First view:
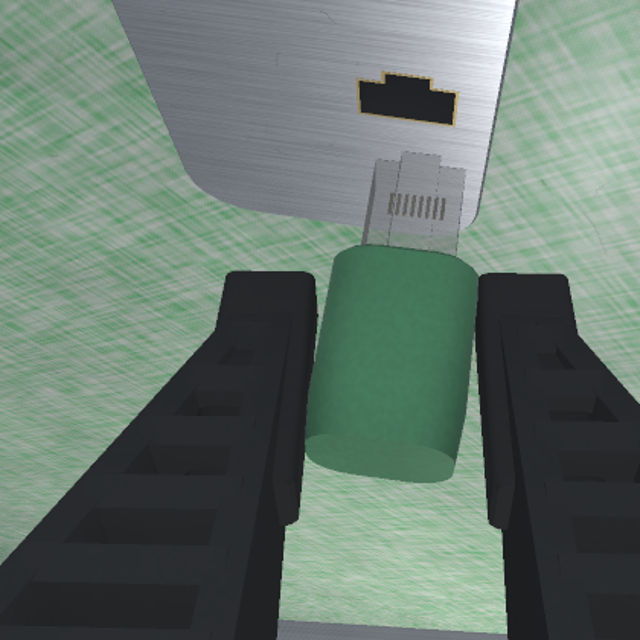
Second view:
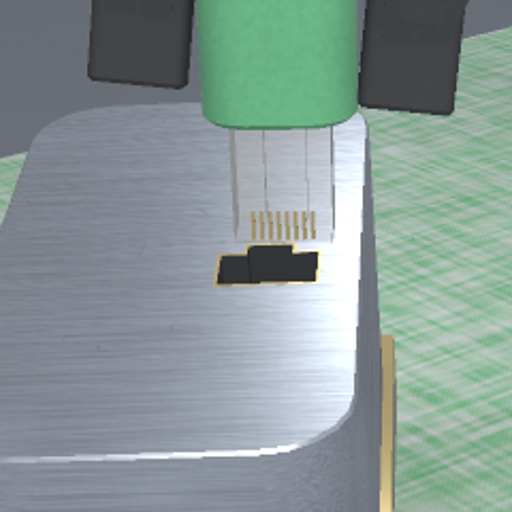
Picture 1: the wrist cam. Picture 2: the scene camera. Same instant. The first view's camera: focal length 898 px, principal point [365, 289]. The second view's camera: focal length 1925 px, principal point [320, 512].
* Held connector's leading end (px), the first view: [419, 178]
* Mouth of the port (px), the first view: [406, 103]
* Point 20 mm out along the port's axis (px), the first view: [380, 241]
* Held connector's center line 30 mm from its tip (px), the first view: [389, 388]
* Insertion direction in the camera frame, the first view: [0.18, -0.92, 0.36]
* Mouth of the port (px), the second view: [268, 268]
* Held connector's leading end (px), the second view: [285, 233]
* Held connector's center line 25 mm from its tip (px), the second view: [277, 24]
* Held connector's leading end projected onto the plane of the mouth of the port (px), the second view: [290, 289]
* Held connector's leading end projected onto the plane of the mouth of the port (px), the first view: [428, 128]
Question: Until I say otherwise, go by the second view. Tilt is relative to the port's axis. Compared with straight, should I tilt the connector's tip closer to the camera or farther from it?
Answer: Farther from the camera.
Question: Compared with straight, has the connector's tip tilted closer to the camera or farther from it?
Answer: Closer to the camera.
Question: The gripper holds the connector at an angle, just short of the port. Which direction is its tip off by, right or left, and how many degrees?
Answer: Left, 3 degrees
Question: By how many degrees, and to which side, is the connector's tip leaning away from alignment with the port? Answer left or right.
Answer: 3 degrees, left
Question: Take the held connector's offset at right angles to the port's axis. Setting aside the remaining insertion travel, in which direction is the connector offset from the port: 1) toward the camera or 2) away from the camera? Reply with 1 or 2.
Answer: 1
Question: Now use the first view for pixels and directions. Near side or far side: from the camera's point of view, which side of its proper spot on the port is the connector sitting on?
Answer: Far side
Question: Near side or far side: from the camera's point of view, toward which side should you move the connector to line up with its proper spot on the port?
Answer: Near side
